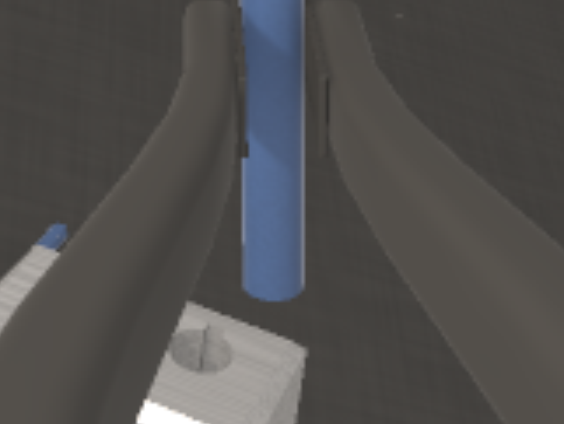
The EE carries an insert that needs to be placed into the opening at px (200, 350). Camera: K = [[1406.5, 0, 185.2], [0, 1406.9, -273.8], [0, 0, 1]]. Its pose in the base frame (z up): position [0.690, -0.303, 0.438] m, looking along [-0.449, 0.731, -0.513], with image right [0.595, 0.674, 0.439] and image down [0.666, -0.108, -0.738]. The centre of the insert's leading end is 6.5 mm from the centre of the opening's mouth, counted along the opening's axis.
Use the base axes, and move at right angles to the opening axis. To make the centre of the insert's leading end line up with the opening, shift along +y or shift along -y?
-y
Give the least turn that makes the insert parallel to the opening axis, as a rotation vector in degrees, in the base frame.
[-2, 8, -1]
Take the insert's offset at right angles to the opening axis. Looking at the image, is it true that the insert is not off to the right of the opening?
No
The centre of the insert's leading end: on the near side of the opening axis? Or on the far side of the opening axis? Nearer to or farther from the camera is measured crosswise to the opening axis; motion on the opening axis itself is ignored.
Far side
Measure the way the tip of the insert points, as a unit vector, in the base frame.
[0.59, 0.03, -0.81]
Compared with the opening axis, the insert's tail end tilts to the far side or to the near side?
Far side
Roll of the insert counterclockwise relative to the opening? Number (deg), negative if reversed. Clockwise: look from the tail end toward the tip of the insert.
2.6
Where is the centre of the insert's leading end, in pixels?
(273, 283)
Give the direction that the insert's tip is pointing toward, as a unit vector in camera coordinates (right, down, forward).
[0.01, 0.98, 0.18]
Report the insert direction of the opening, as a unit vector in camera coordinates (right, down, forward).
[-0.11, 0.96, 0.25]
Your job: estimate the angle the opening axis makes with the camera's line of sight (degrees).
52.1
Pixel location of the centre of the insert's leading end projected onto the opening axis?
(207, 301)
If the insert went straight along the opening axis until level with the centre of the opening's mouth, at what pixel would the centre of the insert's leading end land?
(266, 331)
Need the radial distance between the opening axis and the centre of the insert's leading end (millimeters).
8.9
